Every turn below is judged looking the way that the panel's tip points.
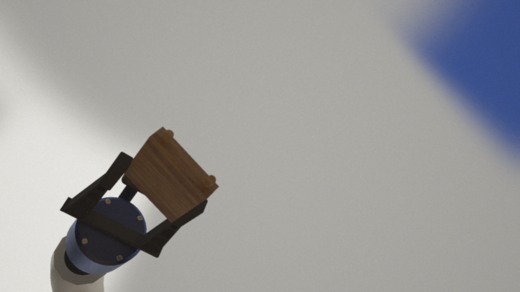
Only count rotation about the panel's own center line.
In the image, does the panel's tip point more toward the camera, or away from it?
toward
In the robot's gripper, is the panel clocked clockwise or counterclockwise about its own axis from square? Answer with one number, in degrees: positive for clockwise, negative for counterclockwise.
-19
